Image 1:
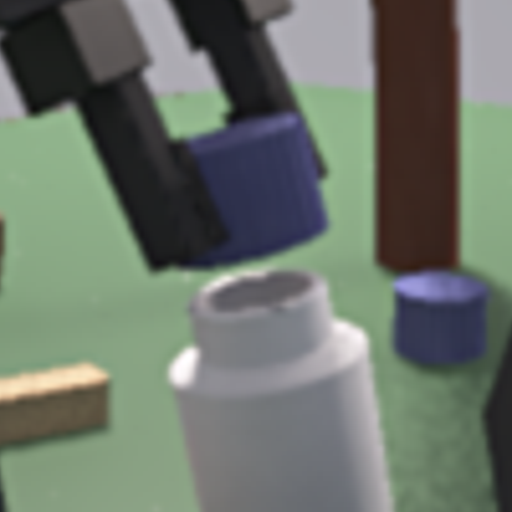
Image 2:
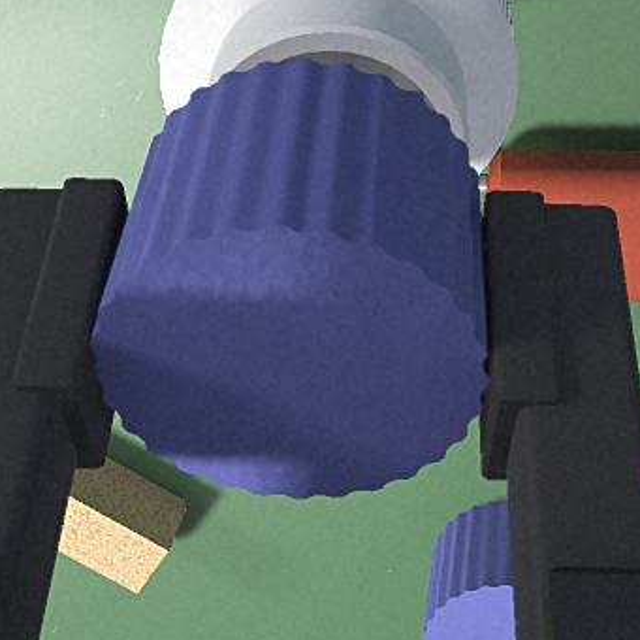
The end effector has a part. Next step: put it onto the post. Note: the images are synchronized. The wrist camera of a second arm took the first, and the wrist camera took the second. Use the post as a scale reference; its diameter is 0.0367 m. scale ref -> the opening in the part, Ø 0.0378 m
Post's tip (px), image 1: (255, 291)
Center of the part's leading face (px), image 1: (251, 245)
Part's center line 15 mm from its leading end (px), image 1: (236, 189)
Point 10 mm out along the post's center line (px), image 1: (248, 254)
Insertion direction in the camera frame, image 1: [0.20, 0.93, 0.30]
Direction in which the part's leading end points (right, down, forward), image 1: [0.26, 0.94, 0.23]
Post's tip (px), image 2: (332, 152)
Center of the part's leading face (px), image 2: (312, 201)
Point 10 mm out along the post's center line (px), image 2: (329, 194)
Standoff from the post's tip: 12 mm
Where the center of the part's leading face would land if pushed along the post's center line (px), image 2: (318, 150)
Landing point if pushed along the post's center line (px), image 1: (259, 288)
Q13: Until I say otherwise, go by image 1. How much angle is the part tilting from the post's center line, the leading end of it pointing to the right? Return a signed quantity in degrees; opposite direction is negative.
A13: 4
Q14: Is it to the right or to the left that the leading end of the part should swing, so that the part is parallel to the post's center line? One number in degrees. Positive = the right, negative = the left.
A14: -4
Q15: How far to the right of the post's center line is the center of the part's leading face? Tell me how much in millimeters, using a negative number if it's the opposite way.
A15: 1
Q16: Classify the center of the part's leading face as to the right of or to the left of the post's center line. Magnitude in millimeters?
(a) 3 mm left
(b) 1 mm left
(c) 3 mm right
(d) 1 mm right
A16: d
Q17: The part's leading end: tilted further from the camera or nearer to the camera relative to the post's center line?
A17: Nearer
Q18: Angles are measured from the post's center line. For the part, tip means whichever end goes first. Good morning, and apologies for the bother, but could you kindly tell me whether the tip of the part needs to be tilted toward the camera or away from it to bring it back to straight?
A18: Away
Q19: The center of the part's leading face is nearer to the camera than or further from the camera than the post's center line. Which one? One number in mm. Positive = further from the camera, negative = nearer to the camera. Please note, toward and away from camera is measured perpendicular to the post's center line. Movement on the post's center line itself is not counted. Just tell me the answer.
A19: 2
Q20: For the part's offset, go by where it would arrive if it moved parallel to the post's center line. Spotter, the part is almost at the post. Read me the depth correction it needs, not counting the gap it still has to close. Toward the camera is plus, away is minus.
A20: +2 mm
